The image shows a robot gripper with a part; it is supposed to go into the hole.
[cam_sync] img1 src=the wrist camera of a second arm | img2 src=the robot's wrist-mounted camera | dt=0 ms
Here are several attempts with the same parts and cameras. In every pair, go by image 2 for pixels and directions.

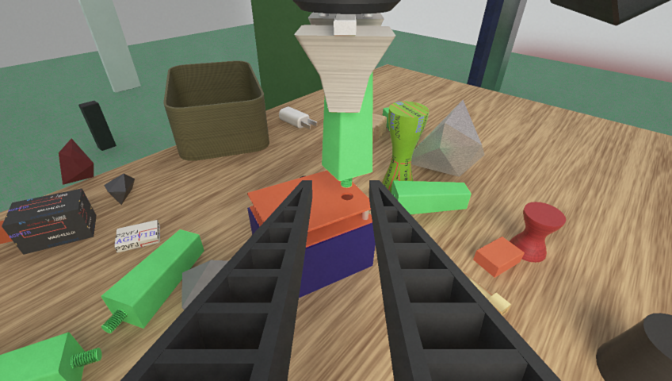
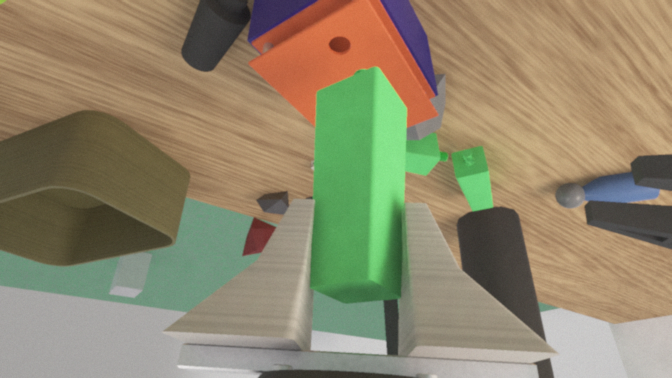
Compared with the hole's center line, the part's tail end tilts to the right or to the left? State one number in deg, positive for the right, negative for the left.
-3.5
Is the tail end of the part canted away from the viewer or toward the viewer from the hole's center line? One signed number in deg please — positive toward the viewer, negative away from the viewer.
-0.8
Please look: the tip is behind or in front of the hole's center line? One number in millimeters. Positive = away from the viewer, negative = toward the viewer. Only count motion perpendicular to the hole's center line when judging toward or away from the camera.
1.2

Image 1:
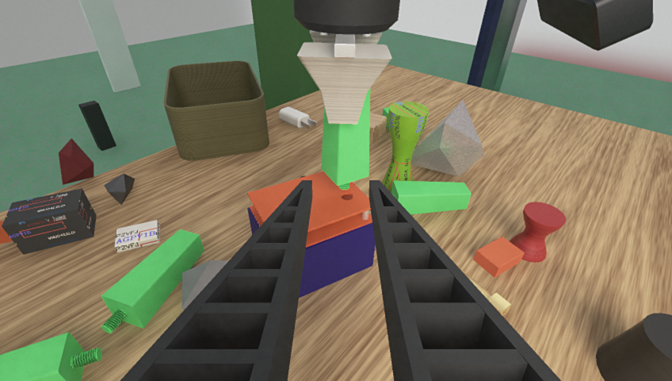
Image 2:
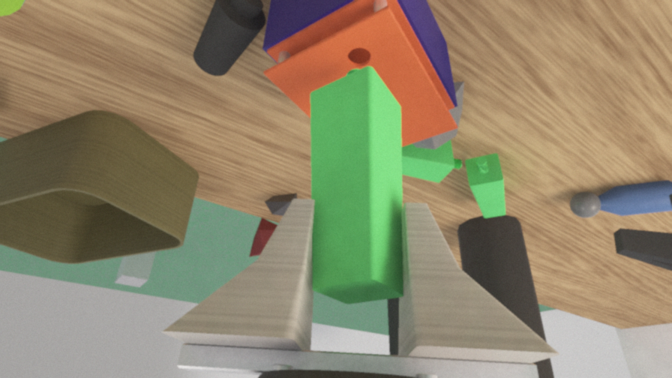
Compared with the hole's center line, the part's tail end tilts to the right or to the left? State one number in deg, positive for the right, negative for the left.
0.4
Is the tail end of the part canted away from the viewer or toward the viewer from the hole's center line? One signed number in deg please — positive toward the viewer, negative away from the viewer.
0.0
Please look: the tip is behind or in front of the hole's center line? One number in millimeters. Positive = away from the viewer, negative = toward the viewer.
2.4
